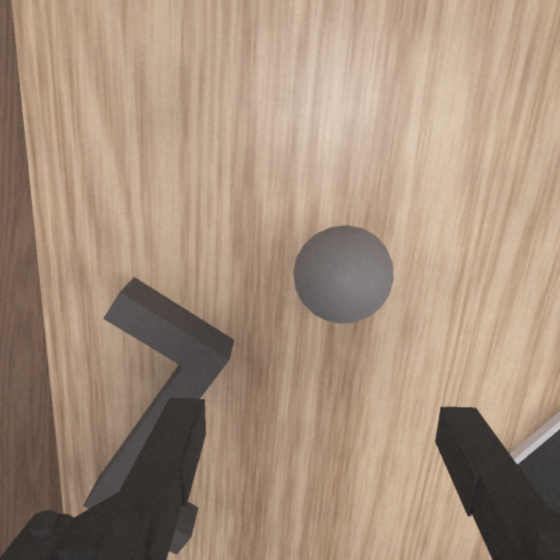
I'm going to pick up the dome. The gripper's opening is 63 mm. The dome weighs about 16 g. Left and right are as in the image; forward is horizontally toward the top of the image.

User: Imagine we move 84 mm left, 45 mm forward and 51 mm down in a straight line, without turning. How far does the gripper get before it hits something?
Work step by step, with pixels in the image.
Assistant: Path of the gripper's tip: (321, 420) to (73, 218)
Height above the table: 103 mm to 52 mm
Nothing is in the way.
Answer: All the way
